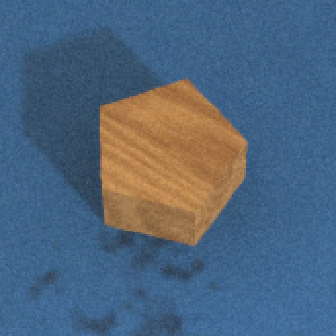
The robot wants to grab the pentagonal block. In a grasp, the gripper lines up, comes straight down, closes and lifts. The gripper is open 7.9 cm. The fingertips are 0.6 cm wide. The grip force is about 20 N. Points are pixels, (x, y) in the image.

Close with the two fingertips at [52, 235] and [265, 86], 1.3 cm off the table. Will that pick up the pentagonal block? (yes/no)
yes
